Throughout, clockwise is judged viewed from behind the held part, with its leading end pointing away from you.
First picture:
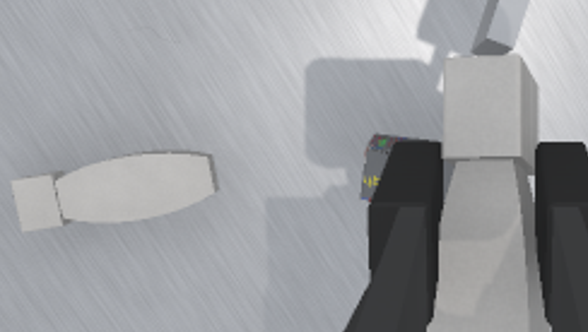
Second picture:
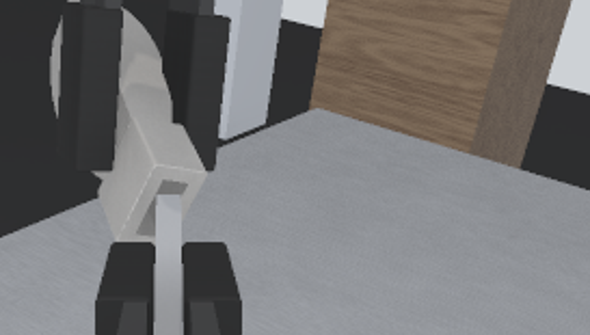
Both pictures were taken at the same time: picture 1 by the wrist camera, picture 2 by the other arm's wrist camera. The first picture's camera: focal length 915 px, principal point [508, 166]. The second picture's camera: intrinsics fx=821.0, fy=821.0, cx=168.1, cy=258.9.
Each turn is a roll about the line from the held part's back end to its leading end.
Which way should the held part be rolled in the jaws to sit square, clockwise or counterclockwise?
clockwise
